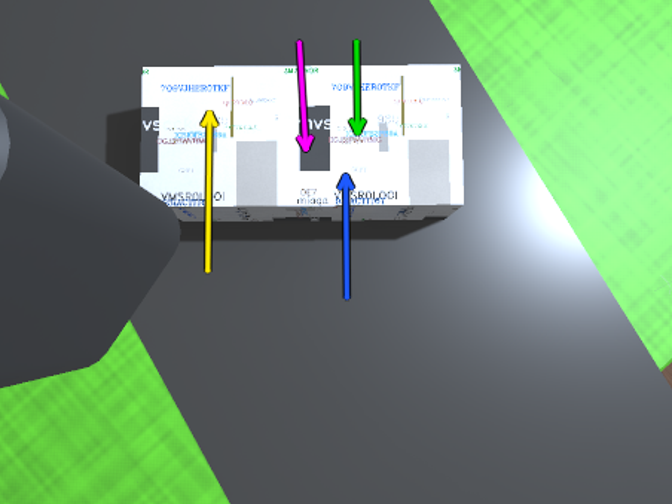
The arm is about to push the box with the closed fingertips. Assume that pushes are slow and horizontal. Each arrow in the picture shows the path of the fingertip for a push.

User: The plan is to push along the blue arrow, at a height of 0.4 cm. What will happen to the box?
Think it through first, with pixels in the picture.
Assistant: The push goes from [346, 297] to [345, 175].
In the picture, it goes mostly up.
The center of mass is at [303, 148]. Projected to the push's height, it's at [305, 158].
The push's line passes right of the center of mass.
Pushing up, right of the center of mass, turns it counterclockwise.
Answer: It slides, and turns counterclockwise by about 20° (seen from above).
